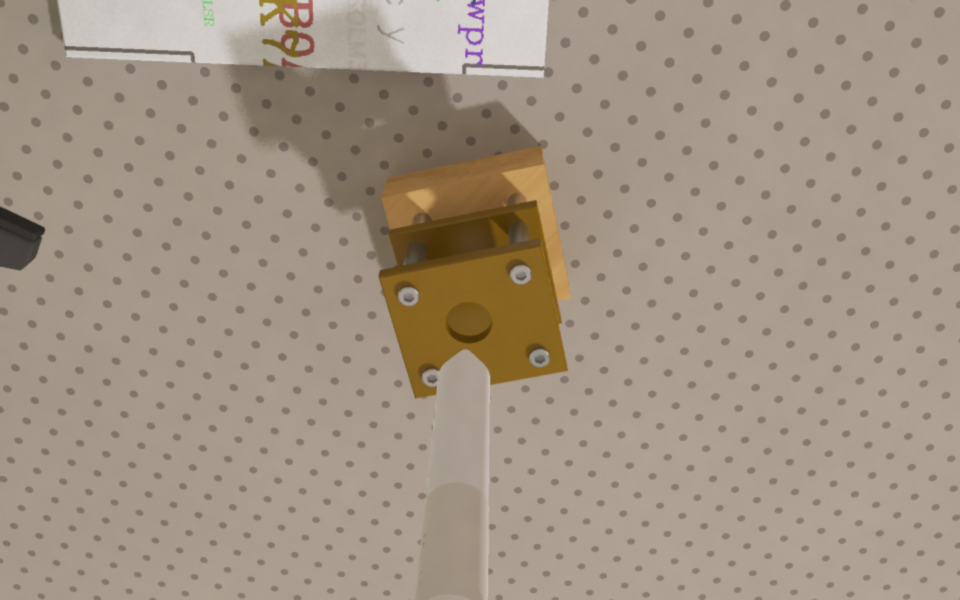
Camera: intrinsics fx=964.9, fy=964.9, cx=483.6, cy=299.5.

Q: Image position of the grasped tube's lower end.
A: (465, 354)

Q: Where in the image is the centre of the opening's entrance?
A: (468, 322)

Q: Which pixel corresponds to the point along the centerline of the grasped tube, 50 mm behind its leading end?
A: (455, 527)

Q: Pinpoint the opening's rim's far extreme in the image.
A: (467, 343)

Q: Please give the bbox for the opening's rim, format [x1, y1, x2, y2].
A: [445, 302, 492, 343]

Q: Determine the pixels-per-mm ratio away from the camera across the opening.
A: 4.0

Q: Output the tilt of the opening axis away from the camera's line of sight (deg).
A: 29°

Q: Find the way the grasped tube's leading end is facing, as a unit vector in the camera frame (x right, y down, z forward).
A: [0.01, -0.46, 0.89]

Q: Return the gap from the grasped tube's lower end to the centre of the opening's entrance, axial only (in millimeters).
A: 25.8 mm

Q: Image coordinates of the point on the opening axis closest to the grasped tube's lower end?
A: (465, 385)

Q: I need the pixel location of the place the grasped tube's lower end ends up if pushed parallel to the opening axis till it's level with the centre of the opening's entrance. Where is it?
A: (468, 294)

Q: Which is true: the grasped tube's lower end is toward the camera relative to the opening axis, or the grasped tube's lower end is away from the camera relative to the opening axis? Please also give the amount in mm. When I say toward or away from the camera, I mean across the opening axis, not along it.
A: toward, 7.0 mm

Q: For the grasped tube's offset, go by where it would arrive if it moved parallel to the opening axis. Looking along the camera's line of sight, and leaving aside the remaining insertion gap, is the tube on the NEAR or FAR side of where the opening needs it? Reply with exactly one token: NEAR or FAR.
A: NEAR
